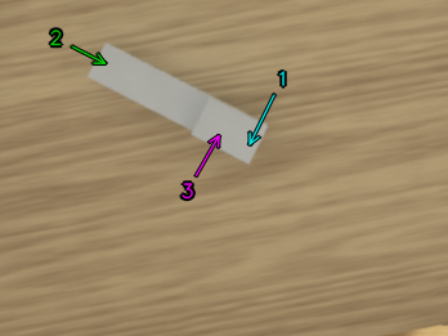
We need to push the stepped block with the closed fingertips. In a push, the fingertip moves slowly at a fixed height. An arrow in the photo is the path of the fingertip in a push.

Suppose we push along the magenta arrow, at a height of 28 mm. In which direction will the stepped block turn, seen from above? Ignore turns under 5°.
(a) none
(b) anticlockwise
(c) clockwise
b
